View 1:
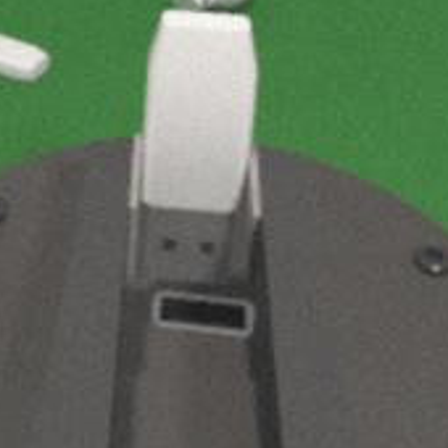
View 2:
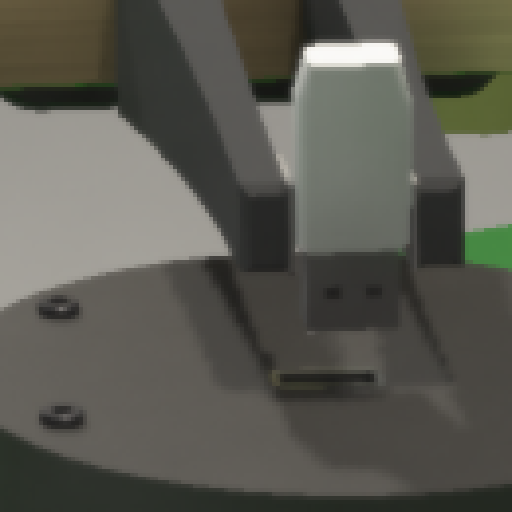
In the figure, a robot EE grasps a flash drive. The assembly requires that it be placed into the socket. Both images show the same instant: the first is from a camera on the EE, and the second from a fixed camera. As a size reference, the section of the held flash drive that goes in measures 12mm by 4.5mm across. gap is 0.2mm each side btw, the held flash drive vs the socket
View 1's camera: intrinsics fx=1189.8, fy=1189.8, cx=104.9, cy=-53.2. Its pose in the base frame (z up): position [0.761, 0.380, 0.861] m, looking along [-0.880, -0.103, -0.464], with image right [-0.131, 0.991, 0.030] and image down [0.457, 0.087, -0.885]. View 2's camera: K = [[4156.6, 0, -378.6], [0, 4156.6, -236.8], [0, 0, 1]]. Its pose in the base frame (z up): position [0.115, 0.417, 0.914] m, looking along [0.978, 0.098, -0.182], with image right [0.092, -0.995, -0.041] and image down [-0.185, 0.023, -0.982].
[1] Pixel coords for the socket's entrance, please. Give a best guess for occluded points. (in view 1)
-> (203, 313)

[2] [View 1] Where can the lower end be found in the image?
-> (184, 273)

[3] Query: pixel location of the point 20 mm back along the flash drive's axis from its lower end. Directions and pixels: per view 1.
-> (195, 145)

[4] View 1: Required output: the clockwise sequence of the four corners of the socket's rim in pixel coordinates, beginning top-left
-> (161, 295), (247, 305), (246, 331), (158, 320)

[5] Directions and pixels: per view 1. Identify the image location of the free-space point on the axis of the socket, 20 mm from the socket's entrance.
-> (213, 204)

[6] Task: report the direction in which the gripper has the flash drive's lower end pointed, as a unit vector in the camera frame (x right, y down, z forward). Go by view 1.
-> [-0.05, 0.95, 0.29]

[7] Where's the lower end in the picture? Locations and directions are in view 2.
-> (350, 322)

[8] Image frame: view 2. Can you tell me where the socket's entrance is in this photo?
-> (327, 378)

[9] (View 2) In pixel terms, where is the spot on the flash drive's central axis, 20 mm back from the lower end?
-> (351, 183)

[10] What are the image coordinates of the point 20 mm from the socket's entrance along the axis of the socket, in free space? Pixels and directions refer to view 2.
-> (325, 228)

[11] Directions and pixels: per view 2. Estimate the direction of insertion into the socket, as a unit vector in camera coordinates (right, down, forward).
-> [0.04, 0.98, 0.18]

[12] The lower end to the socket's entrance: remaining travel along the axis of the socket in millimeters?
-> 7.3 mm

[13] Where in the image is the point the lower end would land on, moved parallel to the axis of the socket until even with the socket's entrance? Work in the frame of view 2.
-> (351, 377)

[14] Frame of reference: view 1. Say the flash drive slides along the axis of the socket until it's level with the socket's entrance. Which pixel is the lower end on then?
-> (181, 312)

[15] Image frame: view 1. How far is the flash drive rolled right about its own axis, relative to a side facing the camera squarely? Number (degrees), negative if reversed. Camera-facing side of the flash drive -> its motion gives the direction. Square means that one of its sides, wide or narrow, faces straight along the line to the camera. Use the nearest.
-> 3

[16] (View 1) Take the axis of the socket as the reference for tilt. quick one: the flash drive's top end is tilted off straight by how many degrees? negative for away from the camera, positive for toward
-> -11°

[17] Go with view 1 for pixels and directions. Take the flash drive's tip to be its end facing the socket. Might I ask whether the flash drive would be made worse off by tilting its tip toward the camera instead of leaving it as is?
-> Yes

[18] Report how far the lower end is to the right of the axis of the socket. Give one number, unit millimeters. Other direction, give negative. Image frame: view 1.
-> -3.1

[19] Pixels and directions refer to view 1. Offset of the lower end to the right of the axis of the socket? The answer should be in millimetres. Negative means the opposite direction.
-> -3.1
